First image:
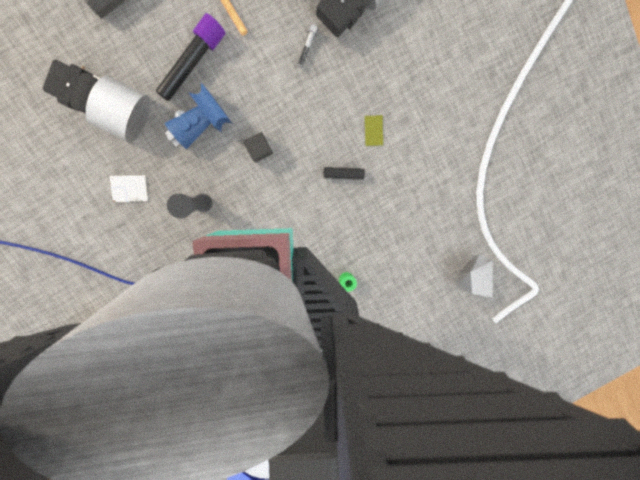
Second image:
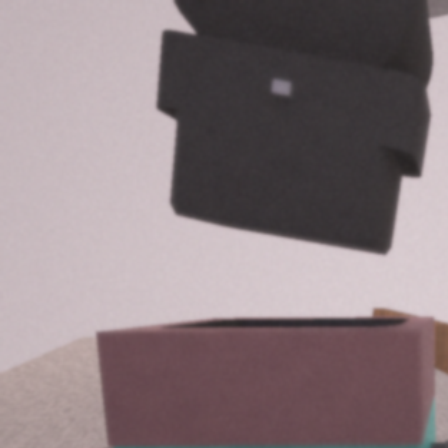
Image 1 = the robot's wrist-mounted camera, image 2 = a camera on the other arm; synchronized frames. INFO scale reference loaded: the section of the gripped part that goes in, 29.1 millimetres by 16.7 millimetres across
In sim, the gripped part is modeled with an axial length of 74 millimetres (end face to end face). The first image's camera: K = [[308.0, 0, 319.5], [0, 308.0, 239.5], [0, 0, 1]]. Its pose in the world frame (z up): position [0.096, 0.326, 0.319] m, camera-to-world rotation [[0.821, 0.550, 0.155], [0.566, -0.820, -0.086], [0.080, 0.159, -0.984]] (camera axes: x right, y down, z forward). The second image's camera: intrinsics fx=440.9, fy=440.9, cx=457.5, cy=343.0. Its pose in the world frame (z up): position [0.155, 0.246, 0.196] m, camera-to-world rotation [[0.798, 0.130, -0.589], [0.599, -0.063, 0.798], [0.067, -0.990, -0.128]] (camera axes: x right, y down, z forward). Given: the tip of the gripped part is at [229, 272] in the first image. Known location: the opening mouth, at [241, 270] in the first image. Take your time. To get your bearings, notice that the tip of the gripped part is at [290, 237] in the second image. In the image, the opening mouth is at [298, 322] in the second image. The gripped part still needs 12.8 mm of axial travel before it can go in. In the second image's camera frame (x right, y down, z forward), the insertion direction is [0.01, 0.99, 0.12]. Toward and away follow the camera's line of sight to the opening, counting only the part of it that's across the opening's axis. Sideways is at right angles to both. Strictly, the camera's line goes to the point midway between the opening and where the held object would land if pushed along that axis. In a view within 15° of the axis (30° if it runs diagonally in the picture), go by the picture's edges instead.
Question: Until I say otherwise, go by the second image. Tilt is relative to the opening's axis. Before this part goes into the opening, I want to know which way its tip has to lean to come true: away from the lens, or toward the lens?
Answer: Toward the lens
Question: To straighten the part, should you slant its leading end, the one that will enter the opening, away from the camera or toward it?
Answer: toward
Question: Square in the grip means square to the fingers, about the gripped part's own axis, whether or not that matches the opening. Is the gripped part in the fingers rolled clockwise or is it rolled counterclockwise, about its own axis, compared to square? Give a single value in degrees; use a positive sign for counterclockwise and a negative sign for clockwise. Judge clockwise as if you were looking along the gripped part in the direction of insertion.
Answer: 0
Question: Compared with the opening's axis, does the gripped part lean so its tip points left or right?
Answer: Left
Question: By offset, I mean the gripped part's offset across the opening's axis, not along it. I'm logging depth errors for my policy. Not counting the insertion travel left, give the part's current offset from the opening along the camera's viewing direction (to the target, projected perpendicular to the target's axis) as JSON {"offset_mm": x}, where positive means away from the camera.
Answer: {"offset_mm": 3}
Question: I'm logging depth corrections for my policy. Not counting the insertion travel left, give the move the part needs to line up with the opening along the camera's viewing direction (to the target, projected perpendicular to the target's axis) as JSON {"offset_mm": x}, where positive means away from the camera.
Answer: {"offset_mm": -3}
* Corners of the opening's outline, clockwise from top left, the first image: [201, 248], [278, 245], [281, 291], [205, 294]
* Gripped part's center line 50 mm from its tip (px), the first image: [207, 330]
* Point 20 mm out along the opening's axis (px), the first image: [228, 284]
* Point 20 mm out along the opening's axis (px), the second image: [291, 184]
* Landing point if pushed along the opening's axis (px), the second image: [295, 321]
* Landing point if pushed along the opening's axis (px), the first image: [237, 264]
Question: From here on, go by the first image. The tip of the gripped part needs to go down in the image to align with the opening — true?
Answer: Yes
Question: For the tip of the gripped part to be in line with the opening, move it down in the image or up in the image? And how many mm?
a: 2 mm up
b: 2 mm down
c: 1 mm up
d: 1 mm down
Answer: b
